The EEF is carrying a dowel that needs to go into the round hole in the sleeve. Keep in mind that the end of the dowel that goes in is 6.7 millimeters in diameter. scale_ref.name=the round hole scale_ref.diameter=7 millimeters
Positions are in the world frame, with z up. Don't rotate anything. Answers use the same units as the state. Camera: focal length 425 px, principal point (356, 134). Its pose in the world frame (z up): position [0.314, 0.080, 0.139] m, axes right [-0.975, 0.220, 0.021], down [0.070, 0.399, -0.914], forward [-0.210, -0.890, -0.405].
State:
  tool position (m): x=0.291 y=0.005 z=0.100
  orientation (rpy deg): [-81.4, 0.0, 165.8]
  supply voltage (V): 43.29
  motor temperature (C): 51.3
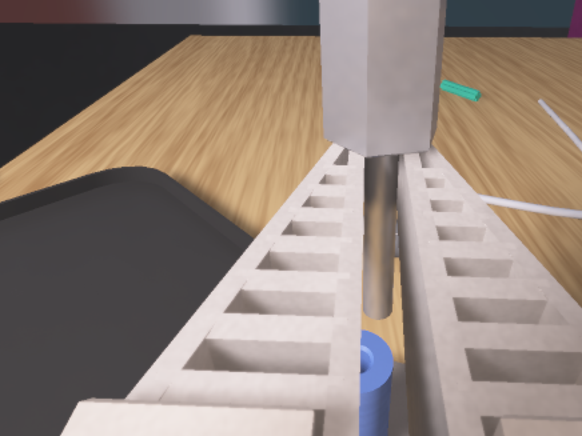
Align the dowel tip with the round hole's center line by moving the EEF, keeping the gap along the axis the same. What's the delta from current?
x=0.003 y=-0.005 z=0.000

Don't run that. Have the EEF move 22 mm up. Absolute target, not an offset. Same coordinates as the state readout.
x=0.291 y=0.005 z=0.122
